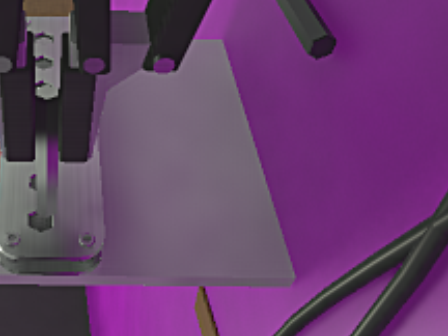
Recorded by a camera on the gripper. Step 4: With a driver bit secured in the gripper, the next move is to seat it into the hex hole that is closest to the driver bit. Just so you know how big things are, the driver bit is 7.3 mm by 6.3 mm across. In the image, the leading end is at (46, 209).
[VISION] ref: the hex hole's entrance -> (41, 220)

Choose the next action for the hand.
Swing the driver bit's rear end 7 degrees toward the viewer, pivoting on its leading end. Shift the driver bit 2 mm to the left and 3 mm toward the viewer. Then slide it straight in.

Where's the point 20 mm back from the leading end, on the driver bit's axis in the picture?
(46, 162)

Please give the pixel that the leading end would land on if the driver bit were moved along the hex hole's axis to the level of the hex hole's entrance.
(46, 210)
